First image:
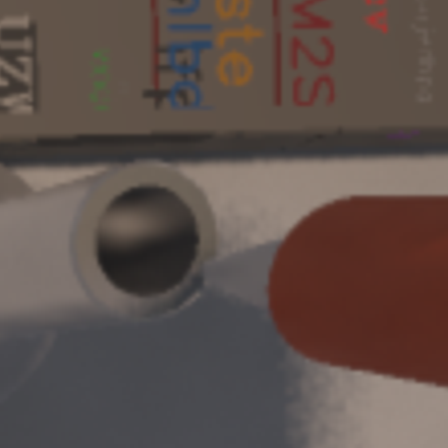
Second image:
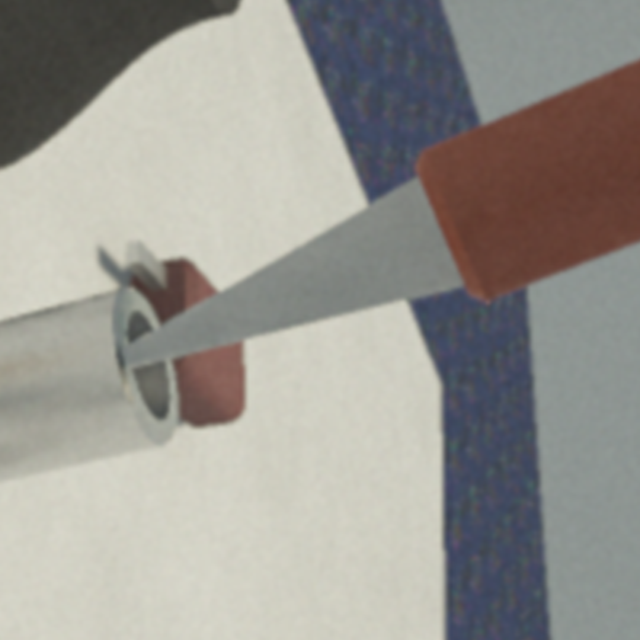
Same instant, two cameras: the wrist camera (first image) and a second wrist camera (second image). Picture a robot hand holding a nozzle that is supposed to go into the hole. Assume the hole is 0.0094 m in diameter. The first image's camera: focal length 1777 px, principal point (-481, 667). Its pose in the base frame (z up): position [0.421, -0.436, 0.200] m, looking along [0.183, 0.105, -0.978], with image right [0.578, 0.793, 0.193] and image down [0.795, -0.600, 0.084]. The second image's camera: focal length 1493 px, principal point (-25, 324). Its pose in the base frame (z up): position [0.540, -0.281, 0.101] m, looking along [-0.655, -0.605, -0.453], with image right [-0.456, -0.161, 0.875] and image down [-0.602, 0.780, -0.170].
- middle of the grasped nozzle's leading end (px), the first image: (210, 269)
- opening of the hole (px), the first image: (146, 241)
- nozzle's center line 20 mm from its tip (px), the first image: (311, 278)
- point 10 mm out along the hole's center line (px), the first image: (205, 228)
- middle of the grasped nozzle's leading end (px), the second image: (126, 358)
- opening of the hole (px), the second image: (149, 365)
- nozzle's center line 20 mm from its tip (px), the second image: (370, 259)
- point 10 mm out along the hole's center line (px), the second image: (266, 336)
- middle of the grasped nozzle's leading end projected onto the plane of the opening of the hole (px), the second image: (123, 359)
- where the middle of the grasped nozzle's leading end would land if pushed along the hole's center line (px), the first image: (208, 269)

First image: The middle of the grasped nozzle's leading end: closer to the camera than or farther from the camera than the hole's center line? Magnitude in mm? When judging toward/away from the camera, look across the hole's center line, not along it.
5.2 mm farther

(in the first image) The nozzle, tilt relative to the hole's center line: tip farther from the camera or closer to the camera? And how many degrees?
8 deg farther

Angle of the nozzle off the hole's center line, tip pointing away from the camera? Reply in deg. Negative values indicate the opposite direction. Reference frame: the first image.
8

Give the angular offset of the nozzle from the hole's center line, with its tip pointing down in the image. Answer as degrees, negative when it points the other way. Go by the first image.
-5

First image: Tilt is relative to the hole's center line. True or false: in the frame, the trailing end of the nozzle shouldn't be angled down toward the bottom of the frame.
True

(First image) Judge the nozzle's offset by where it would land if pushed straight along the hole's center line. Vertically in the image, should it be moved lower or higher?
Higher

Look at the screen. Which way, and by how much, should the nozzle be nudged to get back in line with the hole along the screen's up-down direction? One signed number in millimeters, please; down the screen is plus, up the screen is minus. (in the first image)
-3.4 mm
